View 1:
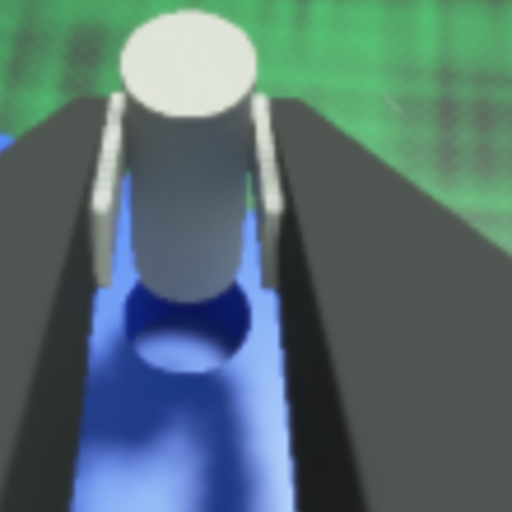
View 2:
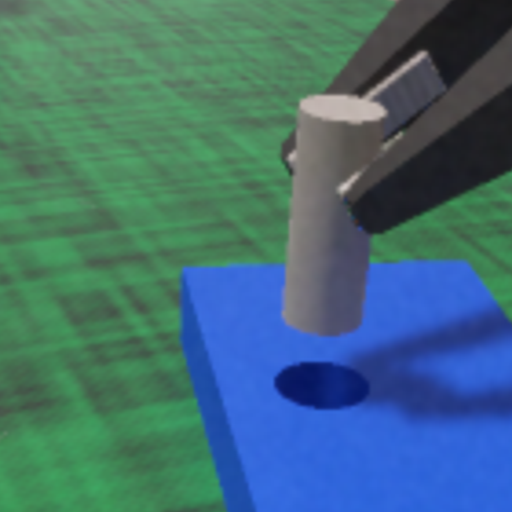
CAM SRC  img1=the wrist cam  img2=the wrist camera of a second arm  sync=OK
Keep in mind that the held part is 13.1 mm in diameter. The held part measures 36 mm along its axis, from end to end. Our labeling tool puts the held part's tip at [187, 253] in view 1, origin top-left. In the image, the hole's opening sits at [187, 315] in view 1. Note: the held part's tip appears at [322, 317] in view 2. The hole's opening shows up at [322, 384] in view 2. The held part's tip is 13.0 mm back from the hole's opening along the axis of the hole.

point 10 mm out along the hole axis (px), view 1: [187, 275]
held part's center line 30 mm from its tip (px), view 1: [188, 99]
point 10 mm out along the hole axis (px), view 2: [326, 332]
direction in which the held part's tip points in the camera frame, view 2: [-0.08, 0.81, 0.58]
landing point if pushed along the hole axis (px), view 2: [316, 386]
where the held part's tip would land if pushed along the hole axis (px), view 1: [186, 307]
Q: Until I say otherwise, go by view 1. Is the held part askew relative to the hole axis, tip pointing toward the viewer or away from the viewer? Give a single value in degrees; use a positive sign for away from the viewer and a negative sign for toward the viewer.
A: 0
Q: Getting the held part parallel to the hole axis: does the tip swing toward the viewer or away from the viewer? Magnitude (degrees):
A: 0°
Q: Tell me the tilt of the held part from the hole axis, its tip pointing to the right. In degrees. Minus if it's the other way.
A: 0
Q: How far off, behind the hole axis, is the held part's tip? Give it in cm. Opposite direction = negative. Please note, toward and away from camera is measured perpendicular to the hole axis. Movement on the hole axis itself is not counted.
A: +0.12
